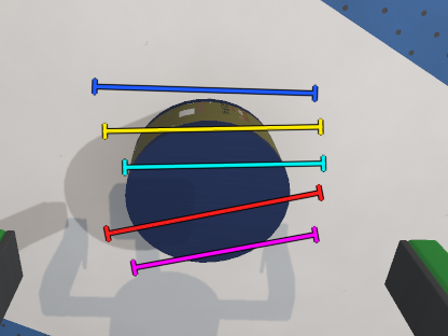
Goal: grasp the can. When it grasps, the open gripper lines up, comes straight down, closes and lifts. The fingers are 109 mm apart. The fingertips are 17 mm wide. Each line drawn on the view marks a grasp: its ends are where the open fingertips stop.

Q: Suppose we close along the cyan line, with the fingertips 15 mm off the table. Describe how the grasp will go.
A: It's held firmly, and lifts cleanly.
